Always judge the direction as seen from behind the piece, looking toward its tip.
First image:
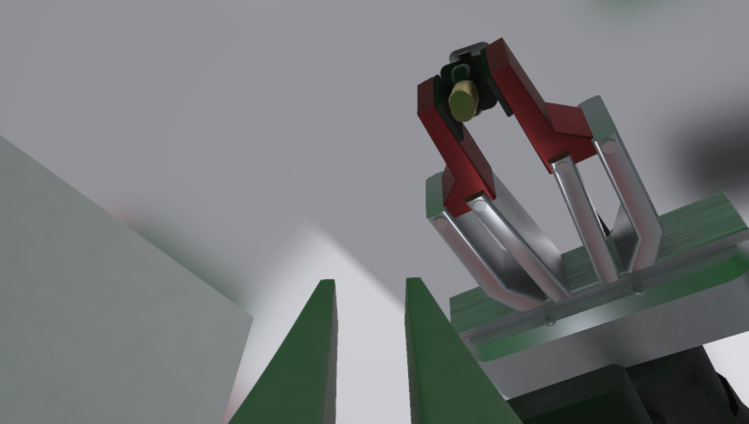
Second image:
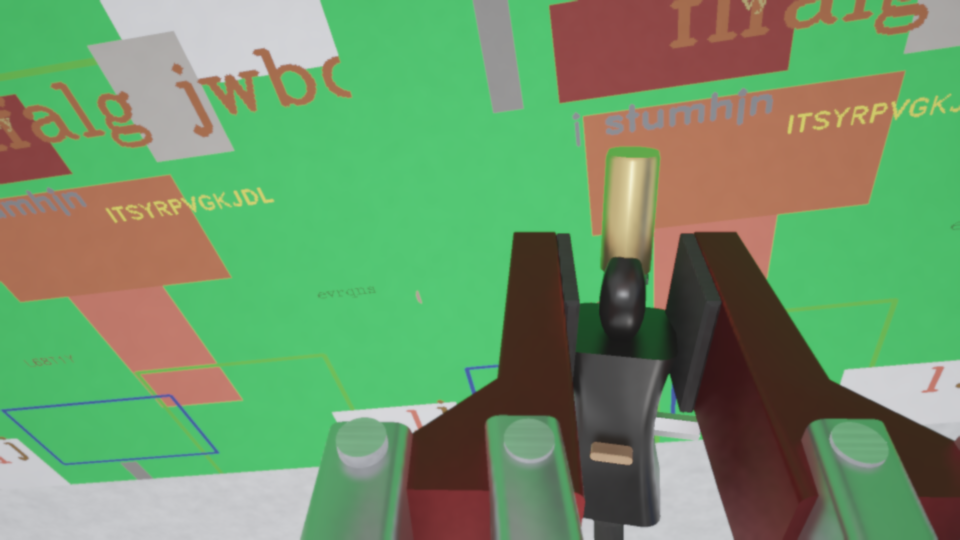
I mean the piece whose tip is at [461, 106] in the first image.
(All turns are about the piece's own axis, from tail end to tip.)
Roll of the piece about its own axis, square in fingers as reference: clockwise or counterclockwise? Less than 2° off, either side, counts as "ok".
Counterclockwise
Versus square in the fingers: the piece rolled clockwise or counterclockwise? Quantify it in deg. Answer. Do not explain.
Counterclockwise, 12°
